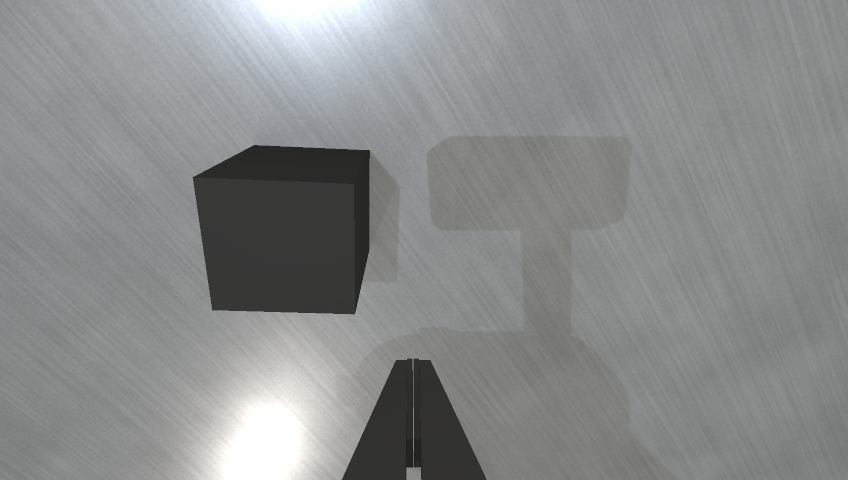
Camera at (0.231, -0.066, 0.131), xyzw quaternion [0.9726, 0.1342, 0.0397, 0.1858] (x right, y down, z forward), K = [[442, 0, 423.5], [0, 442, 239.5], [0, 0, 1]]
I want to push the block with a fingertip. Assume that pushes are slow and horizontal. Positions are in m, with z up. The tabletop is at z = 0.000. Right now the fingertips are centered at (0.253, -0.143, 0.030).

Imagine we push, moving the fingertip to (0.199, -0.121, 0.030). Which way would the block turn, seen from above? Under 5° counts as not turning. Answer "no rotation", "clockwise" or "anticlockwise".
clockwise

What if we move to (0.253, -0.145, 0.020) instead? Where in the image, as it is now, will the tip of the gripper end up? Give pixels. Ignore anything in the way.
(411, 355)

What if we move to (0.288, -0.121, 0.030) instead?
(561, 333)
